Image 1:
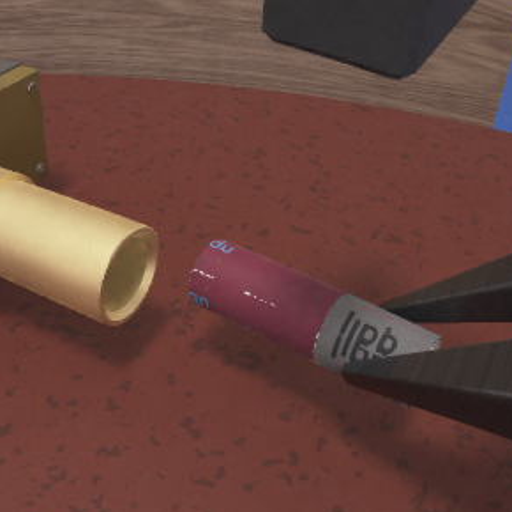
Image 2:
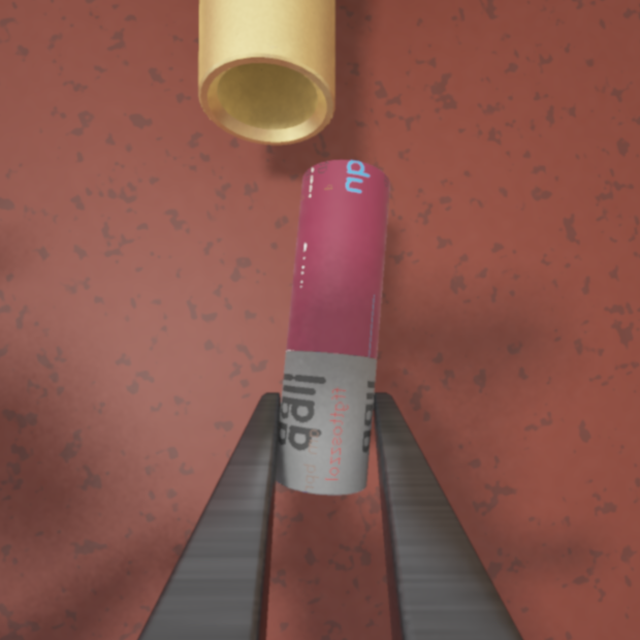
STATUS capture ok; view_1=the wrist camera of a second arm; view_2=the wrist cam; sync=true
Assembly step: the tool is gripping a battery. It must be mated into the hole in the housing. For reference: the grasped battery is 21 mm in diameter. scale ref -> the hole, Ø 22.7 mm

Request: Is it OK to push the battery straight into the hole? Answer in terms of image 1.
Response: No. Swing the battery's tail end 2 deg toward the top of the picture and 5 deg away from the viewer, pivoting on its tip. Move the battery 10.0 mm toward the bottom of the picture and 15.9 mm toward the viewer. Then push it straight in.

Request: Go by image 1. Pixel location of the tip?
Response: (208, 271)

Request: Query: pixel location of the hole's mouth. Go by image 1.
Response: (130, 277)

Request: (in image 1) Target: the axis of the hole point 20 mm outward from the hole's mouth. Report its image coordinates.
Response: (191, 302)

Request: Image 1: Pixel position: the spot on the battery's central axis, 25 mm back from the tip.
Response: (280, 304)

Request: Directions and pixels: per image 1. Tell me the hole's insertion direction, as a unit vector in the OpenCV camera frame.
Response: [-0.86, -0.40, 0.32]

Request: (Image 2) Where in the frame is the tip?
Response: (346, 183)

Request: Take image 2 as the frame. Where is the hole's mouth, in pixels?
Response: (268, 108)

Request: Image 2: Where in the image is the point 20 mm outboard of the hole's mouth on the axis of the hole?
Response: (267, 194)

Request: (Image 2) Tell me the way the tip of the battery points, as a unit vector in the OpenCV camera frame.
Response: [0.09, -0.99, 0.08]

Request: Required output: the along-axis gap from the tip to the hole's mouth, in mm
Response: 15.1

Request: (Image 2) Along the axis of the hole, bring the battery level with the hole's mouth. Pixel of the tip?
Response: (346, 121)

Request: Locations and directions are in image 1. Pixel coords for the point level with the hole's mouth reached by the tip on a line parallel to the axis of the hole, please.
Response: (166, 254)
